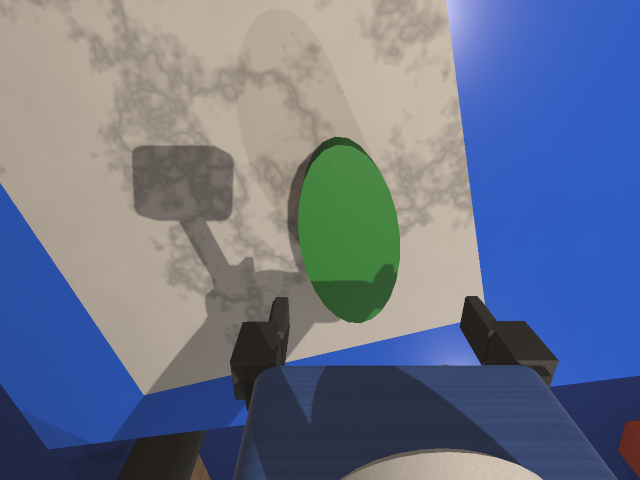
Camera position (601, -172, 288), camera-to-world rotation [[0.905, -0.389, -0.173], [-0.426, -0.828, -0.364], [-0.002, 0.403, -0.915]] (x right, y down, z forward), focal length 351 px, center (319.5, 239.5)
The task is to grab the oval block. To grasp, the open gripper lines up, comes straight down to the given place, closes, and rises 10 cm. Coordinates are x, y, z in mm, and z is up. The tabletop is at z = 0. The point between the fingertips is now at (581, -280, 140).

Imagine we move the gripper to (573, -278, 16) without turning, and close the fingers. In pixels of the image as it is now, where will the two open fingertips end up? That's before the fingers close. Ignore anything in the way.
(291, 226) and (397, 226)

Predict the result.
It's held firmly, and lifts cleanly.

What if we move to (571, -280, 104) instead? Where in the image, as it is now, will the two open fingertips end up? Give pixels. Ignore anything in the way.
(278, 284) and (423, 284)

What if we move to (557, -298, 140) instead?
(265, 353) and (428, 352)

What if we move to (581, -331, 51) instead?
(327, 295) and (439, 295)

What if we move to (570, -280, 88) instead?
(280, 272) and (416, 271)

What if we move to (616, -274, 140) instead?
(347, 278) and (528, 277)

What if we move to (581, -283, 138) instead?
(292, 315) and (462, 315)

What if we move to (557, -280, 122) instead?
(253, 310) and (408, 309)

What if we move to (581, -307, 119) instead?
(313, 326) and (461, 326)
